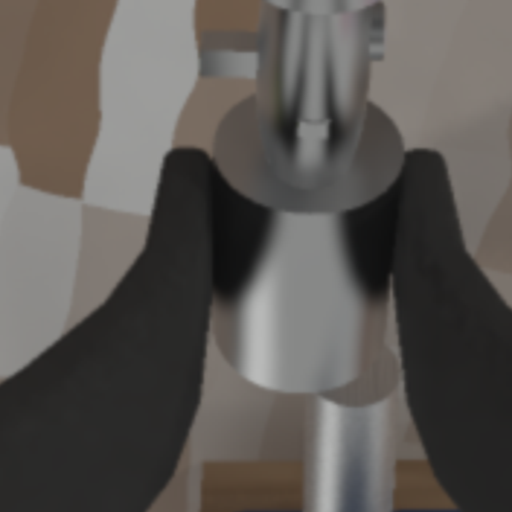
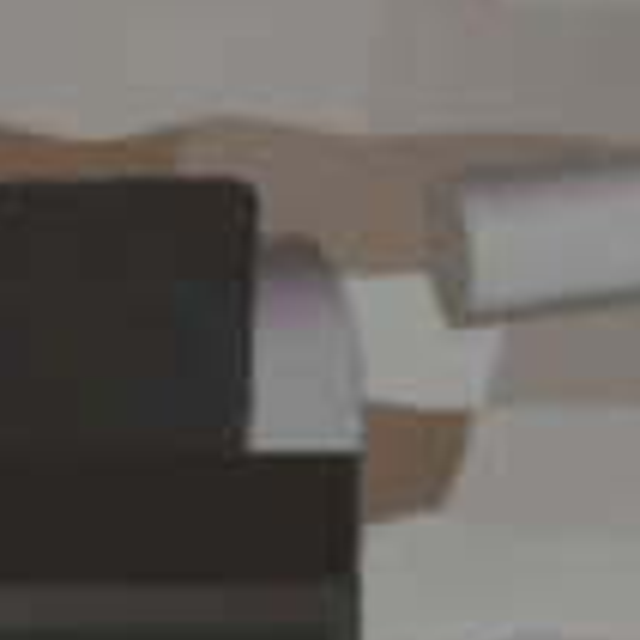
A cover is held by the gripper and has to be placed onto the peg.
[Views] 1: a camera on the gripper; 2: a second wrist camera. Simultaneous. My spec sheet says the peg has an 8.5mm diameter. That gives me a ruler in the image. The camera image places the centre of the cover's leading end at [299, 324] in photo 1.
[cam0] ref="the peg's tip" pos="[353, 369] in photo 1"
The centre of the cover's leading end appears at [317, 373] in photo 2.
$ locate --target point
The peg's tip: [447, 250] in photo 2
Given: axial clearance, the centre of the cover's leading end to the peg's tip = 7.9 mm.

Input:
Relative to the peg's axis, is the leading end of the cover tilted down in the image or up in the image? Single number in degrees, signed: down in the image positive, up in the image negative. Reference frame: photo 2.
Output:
0
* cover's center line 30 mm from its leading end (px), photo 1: [314, 51]
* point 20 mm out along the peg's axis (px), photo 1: [359, 200]
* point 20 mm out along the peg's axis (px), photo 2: [81, 298]
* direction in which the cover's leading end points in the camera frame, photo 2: [0.94, -0.05, 0.34]
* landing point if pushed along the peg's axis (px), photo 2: [460, 353]
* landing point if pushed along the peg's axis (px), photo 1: [298, 388]
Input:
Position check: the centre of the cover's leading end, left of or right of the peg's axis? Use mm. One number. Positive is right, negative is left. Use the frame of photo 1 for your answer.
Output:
-5
